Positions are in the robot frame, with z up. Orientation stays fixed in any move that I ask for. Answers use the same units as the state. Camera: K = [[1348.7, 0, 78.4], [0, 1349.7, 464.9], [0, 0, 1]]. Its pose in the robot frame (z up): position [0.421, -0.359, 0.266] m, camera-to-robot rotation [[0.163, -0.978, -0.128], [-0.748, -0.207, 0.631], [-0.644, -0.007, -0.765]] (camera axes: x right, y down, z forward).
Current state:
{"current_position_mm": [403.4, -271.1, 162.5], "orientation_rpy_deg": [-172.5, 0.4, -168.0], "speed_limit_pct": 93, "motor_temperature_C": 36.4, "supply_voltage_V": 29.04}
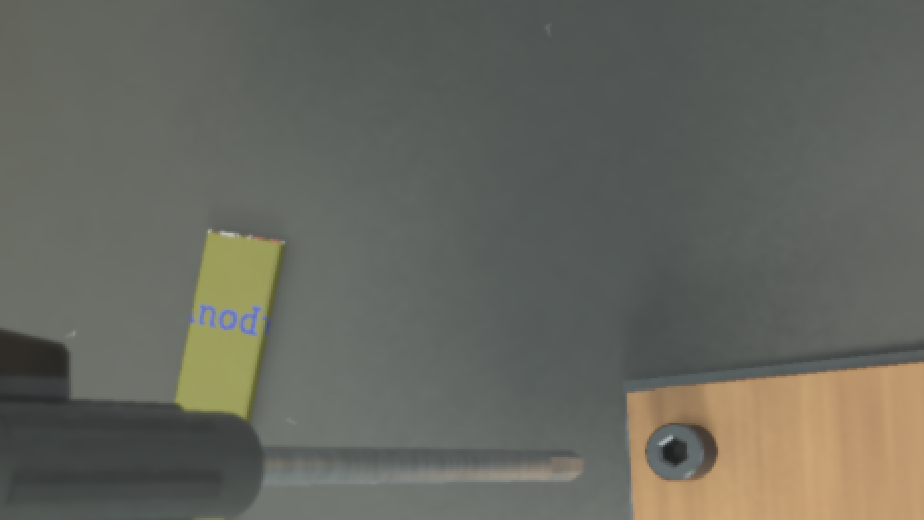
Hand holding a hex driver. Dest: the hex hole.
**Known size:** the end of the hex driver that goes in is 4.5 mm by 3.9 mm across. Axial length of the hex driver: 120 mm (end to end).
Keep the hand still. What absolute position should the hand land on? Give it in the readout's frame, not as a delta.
[403.4, -271.1, 162.5]
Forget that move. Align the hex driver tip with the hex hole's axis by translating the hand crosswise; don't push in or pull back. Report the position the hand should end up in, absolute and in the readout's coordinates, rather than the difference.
[404.8, -266.3, 161.9]
